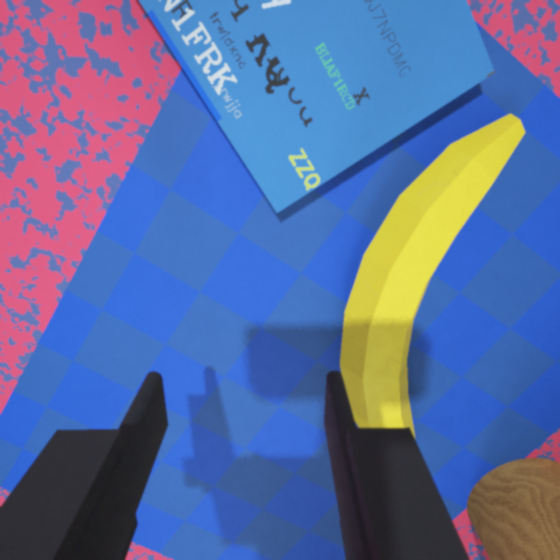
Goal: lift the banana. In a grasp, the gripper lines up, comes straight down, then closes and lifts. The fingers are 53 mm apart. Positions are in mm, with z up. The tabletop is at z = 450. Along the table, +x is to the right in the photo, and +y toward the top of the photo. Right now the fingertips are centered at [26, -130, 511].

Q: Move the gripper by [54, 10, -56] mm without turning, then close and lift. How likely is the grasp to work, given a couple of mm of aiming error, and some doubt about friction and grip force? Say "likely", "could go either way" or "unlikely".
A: likely

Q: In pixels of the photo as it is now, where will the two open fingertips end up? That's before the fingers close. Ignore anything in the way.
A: [313, 301] and [428, 301]

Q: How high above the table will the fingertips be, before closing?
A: 5 mm
